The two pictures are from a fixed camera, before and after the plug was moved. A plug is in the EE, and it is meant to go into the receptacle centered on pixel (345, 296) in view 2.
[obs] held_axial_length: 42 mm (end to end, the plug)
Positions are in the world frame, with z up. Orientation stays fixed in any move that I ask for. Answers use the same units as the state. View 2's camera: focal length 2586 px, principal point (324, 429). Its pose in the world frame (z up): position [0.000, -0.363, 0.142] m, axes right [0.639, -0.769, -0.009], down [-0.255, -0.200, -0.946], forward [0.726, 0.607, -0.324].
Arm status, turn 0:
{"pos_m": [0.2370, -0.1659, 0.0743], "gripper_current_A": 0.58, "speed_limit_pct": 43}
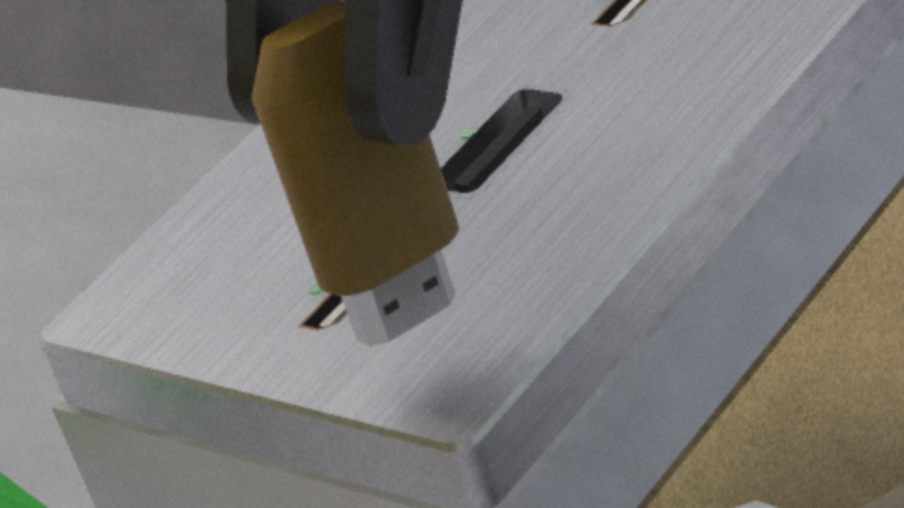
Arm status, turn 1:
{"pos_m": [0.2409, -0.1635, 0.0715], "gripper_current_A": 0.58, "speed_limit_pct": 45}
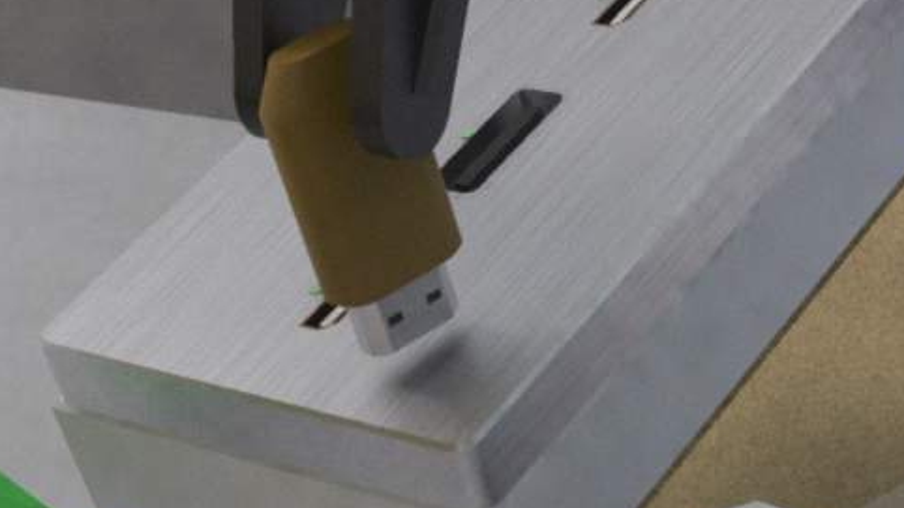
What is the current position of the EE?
[0.2409, -0.1635, 0.0715]

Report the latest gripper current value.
0.58 A

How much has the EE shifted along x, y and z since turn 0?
[0.0039, 0.0024, -0.0028]

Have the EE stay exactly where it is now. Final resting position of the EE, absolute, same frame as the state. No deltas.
[0.2409, -0.1635, 0.0715]

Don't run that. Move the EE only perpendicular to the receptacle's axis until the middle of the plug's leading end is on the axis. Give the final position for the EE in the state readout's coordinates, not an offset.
[0.2469, -0.1462, 0.0742]
